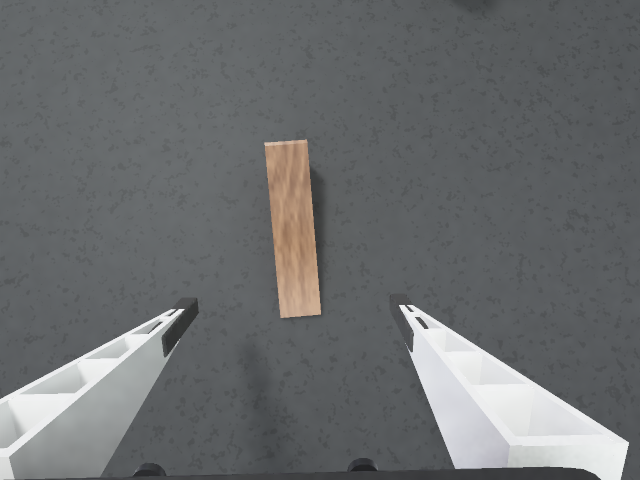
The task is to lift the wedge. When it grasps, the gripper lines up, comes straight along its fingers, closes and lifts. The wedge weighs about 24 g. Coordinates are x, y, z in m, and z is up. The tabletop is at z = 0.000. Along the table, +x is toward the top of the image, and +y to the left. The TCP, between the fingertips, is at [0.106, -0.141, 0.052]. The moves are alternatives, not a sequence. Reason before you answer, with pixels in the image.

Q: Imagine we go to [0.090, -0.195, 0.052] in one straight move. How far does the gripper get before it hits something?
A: Path of the gripper's tip: [294, 303] to [417, 339]
Height above the table: 0.052 m to 0.052 m
Nothing is in the way.
Answer: All the way

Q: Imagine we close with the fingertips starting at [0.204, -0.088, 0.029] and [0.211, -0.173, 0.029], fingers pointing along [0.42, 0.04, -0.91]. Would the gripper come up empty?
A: Open fingertips: [205, 127] and [354, 117]
Their height above the table: 0.029 m
Way in: clear.
Between the pads: nothing. They close 0.008 m to the side of it.
Answer: Yes.

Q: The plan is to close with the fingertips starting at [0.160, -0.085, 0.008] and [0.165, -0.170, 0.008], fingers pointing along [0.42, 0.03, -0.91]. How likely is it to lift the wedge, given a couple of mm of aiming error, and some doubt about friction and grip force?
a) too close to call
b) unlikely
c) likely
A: Open fingertips: [207, 214] and [348, 206]
Their height above the table: 0.008 m
Way in: clear.
The fingers overlap it by 0.015 m from their tips.
Width at the pads: 0.023 m
Once gripped, the pads press on it head-on.
Weight: about 24 g
Center of mass: [292, 211]
The pads can hold that.
Answer: c

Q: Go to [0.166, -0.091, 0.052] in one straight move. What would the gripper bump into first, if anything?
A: Path of the gripper's tip: [294, 303] to [192, 175]
Height above the table: 0.052 m to 0.052 m
Nothing is in the way.
Answer: Nothing

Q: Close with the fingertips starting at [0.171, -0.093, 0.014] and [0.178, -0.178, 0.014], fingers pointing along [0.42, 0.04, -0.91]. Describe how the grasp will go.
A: Open fingertips: [218, 192] and [362, 181]
Their height above the table: 0.014 m
Way in: clear.
The fingers overlap it by 0.012 m from their tips.
Width at the pads: 0.023 m
Once gripped, the pads press on it head-on.
Weight: about 24 g
Center of mass: [292, 211]
The pads can hold that.
Answer: It's held firmly, and lifts cleanly.

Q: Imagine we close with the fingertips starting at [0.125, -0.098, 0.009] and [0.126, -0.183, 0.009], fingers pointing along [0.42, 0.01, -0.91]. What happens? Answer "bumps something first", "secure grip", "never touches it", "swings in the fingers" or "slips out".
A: Open fingertips: [224, 271] and [370, 269]
Their height above the table: 0.009 m
Way in: clear.
The fingers overlap it by 0.003 m from their tips.
Width at the pads: 0.023 m
Once gripped, the pads press on it head-on.
Weight: about 24 g
Center of mass: [292, 211]
The pads can hold that.
Answer: secure grip
